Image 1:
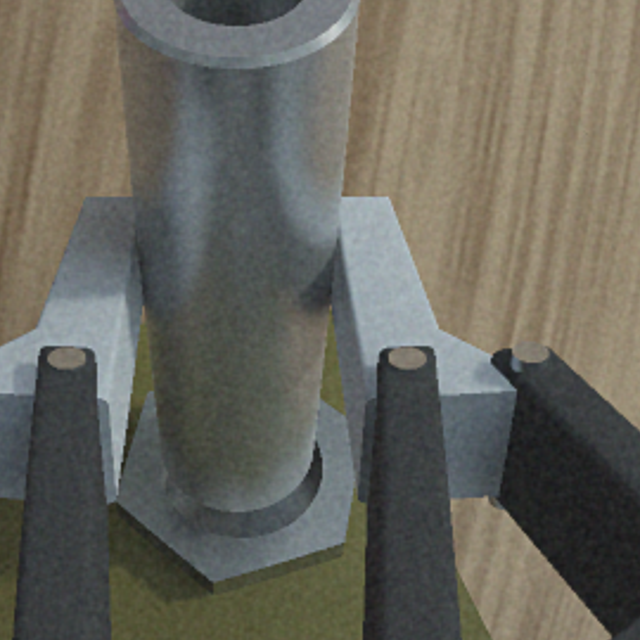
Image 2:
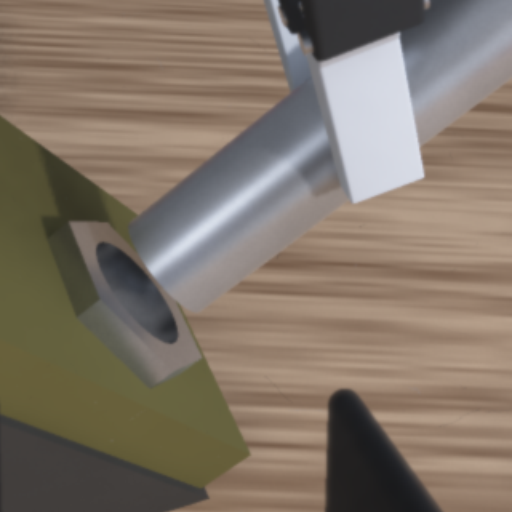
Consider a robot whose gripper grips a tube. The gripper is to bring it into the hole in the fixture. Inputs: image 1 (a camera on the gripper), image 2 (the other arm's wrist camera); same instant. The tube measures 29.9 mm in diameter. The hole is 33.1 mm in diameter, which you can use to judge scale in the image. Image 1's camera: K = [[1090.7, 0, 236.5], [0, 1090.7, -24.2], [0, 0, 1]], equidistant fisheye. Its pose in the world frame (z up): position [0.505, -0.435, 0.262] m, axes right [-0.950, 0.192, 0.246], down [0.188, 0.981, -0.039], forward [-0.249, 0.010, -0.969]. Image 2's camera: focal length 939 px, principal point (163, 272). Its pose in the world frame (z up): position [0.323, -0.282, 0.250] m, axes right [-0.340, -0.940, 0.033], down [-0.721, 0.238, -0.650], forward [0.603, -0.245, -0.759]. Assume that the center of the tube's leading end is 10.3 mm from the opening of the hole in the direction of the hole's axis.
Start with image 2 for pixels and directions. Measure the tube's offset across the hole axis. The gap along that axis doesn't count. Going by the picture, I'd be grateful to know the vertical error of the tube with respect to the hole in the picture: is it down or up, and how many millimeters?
Up, 1 mm

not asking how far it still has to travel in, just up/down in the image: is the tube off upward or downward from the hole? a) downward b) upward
b
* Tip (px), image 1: (237, 444)
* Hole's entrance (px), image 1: (241, 465)
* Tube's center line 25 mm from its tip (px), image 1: (237, 379)
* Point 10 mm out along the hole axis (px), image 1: (241, 443)
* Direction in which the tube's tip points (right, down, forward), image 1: [0.00, 0.80, 0.60]
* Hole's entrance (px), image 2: (137, 292)
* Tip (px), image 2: (166, 266)
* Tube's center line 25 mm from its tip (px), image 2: (240, 208)
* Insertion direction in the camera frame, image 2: [-0.76, 0.59, 0.27]
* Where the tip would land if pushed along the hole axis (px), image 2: (136, 289)
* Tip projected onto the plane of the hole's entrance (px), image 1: (237, 467)
